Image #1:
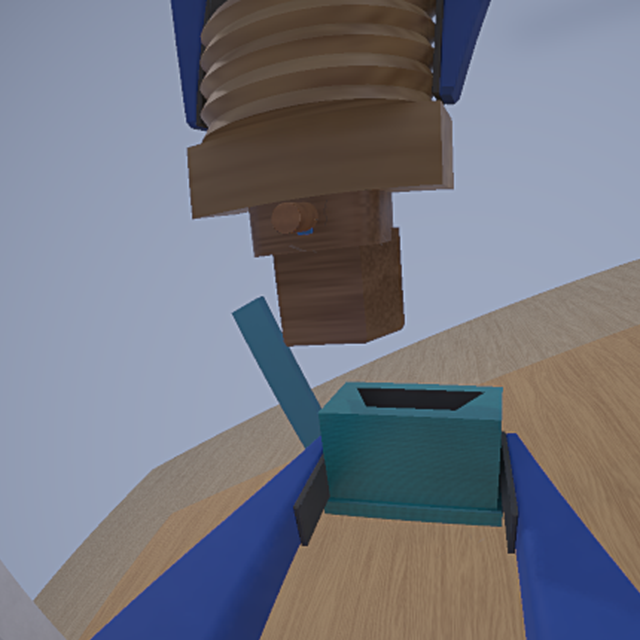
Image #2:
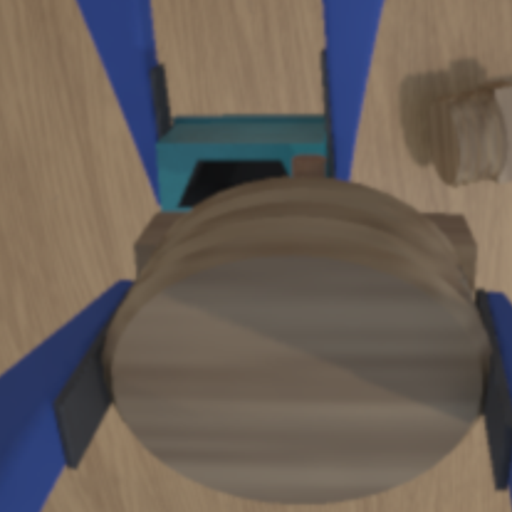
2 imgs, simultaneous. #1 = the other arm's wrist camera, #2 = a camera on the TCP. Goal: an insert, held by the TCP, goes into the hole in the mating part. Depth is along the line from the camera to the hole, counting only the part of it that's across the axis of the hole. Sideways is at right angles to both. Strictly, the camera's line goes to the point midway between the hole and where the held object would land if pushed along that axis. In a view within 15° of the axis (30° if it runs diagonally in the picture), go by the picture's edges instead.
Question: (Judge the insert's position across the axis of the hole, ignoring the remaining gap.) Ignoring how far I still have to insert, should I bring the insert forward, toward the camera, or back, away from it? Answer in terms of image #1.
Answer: I should bring it forward.

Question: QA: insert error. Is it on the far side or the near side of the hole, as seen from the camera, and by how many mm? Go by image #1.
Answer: Far side, 6 mm

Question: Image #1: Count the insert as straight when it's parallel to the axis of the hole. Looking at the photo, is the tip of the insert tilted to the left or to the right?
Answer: To the right.

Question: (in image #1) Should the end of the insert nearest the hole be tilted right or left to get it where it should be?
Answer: left

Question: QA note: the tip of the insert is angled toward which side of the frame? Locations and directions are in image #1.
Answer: Right

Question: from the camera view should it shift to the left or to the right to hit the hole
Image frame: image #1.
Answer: to the right
